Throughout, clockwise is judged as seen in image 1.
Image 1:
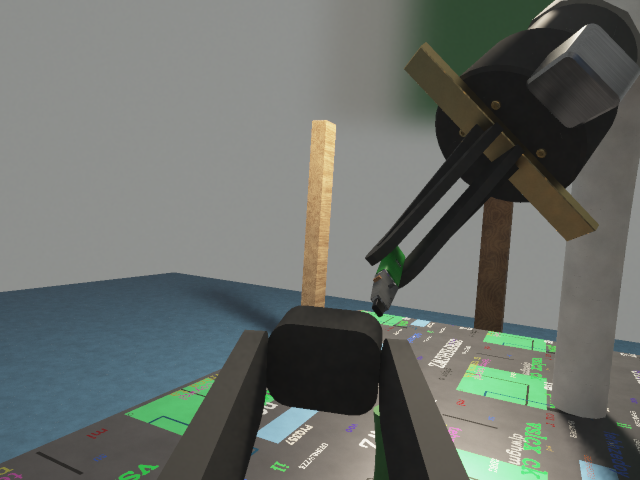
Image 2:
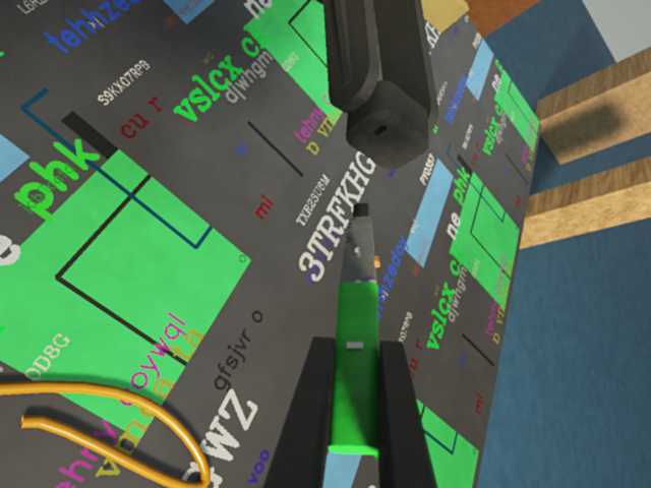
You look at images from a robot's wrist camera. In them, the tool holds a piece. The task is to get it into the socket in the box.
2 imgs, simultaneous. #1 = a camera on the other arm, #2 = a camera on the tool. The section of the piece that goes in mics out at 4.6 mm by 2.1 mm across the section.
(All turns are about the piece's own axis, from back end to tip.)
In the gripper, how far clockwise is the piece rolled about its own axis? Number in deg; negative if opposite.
8.6
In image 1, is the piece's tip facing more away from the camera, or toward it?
Toward
